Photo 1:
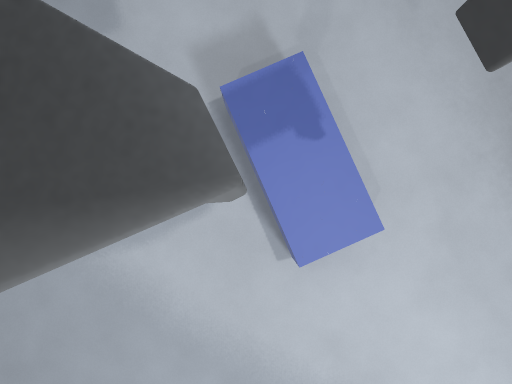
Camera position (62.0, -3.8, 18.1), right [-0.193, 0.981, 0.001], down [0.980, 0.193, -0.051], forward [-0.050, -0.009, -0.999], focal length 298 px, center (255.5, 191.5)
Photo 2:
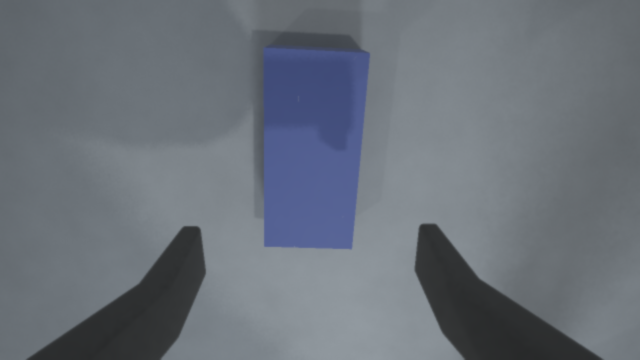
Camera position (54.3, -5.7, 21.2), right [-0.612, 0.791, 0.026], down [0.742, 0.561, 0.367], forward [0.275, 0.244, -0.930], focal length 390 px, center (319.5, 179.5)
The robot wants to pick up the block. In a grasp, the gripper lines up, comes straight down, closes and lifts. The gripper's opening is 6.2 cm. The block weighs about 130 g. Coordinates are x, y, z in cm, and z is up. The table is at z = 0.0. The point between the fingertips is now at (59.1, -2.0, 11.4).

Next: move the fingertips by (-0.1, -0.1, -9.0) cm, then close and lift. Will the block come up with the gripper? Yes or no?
Yes

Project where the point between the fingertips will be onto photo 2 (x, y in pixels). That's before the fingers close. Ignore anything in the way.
(309, 151)

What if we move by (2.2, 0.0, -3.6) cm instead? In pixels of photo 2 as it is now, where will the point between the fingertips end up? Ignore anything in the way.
(276, 239)

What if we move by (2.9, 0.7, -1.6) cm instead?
(275, 292)

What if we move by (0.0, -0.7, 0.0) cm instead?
(290, 237)

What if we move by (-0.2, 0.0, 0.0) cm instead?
(315, 245)

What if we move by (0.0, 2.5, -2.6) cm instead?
(363, 247)

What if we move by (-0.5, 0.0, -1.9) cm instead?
(320, 208)

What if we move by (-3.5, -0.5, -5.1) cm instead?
(353, 110)

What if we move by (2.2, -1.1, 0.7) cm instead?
(233, 298)
